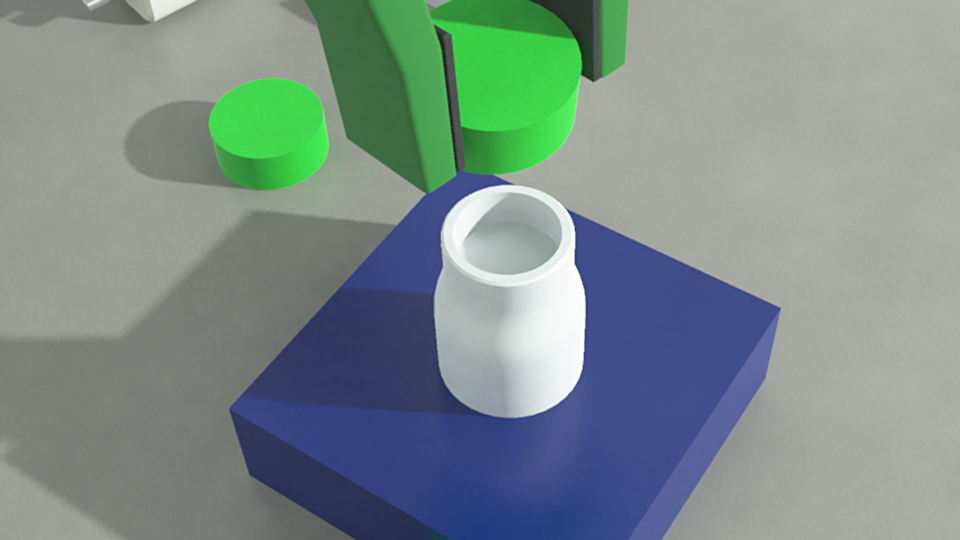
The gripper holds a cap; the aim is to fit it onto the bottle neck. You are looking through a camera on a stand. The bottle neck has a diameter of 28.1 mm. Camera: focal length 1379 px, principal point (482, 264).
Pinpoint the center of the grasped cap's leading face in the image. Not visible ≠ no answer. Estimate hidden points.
(489, 106)
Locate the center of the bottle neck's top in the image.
(507, 232)
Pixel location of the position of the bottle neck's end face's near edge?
(509, 282)
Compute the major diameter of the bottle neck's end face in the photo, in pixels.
128
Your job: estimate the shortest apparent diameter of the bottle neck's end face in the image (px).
96
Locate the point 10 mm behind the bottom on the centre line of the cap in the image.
(491, 72)
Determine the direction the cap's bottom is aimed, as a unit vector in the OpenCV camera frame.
[-0.03, 0.54, 0.84]
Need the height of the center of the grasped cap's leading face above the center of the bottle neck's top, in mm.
33.1
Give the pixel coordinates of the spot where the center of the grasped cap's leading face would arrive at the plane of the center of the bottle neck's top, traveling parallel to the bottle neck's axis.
(493, 219)
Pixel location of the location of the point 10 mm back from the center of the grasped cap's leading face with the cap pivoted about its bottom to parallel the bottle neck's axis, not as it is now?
(488, 67)
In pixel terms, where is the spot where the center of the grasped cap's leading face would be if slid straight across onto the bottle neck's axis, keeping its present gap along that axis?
(504, 119)
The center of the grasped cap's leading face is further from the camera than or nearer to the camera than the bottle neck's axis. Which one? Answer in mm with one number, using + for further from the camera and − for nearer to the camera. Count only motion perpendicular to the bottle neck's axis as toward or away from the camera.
3.8
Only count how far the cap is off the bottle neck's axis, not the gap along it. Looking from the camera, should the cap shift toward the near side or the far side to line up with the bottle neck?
Near side
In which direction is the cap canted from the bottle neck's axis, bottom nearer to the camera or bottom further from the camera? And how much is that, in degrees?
7 deg further
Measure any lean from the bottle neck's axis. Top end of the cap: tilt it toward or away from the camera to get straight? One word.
away
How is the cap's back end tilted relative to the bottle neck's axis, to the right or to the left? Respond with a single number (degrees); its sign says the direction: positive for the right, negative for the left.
3
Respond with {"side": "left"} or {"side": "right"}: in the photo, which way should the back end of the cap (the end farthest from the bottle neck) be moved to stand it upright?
{"side": "left"}
